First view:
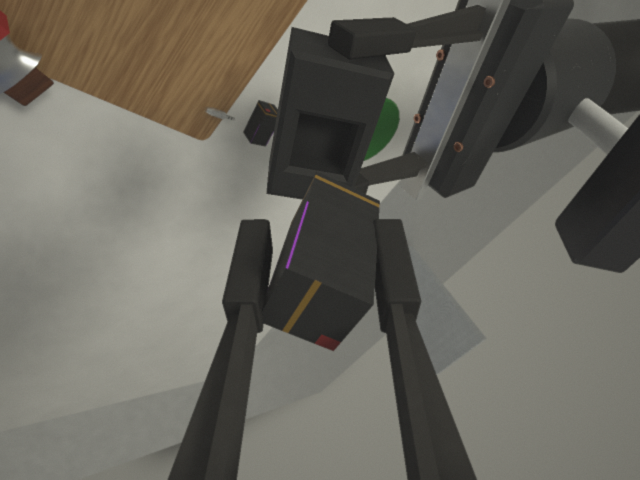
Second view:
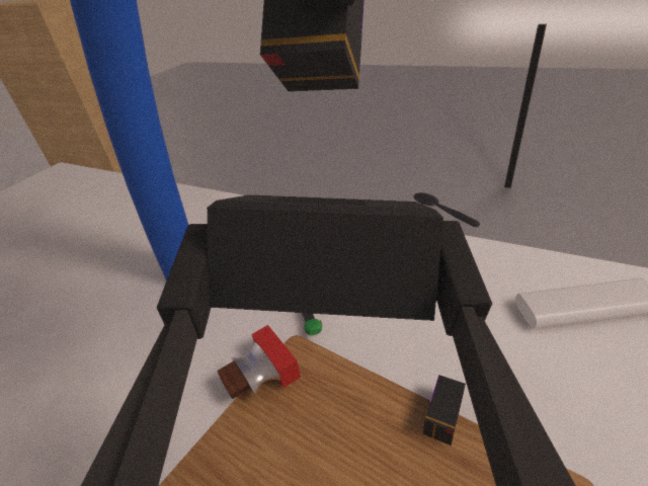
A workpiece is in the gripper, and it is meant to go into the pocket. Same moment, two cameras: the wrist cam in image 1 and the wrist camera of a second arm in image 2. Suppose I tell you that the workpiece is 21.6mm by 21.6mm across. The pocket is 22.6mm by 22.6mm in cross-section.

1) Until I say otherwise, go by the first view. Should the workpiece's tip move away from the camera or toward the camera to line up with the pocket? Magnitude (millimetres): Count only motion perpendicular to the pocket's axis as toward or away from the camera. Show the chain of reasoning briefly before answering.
The first view: tip at [333, 211], pocket at [323, 148]
The second view: tip at [312, 73], pocket at [318, 200]
Let g be the gap along the axis, d the offset away from the first view's camera, and s the offset to the right in the first view
s ≈ 1.4 mm
In the first view it looks 20.0 mm out along the axis: 0.5 g + 0.87 d - 0.01 s = 20.0
In the second view it looks 34.1 mm out along the axis: 1.0 g - 0.02 d - 0.06 s = 34.1
Solving: g = 34.3 mm, d = 3.3 mm
So: Toward, 3.3 mm

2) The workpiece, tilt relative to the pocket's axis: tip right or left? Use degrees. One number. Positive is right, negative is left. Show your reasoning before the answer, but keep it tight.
Tip at [333, 211]
30 mm back along its center line: [319, 276]
If it were straight, that would be at [342, 282]
The difference has a component of 21.3 px left
At about 3.77 px/mm, that's 21.3 / 3.77 = 5.6 mm
Its tail end leans asin(5.6 / 30) = 11° that way, so its tip points right
So: +11

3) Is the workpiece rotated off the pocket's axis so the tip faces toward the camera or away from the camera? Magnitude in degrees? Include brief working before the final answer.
Tip at [333, 211]
30 mm back along its center line: [319, 276]
If it were straight, that would be at [342, 282]
The difference has a component of 6.2 px toward the camera
At about 2.48 px/mm, that's 6.2 / 2.48 = 2.5 mm
Its tail end leans asin(2.5 / 30) = 5° that way, so its tip points away from the camera
So: Away, 5°

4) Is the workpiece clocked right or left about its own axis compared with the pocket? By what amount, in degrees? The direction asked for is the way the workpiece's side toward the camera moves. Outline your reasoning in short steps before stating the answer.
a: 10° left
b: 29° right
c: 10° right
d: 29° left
Across its tip, its midline runs from [303, 197] to [363, 224]
Matched to the pocket, that would run from [301, 202] to [365, 220]
So it's rolled about 10° right
So: c

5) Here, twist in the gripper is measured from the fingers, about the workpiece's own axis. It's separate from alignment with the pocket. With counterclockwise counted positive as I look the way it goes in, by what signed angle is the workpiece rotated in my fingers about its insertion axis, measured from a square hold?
-24°

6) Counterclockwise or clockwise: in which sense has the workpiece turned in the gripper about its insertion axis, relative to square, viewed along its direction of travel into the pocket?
Clockwise
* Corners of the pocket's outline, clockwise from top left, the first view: [299, 115], [359, 127], [343, 177], [288, 168]
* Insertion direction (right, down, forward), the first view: [-0.05, -0.68, 0.73]
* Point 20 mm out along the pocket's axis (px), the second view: [321, 129]
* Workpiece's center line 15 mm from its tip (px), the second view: [316, 18]
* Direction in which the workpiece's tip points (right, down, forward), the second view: [-0.07, 1.00, -0.04]
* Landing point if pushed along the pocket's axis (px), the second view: [309, 200]
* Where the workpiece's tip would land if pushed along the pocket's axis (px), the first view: [327, 155]

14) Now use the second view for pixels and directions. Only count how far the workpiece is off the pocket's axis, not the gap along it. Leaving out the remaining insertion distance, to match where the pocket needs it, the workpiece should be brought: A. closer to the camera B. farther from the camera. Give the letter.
B

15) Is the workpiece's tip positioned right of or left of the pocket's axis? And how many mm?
Left, 2.8 mm

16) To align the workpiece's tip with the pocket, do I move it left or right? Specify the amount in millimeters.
Right, 2.8 mm
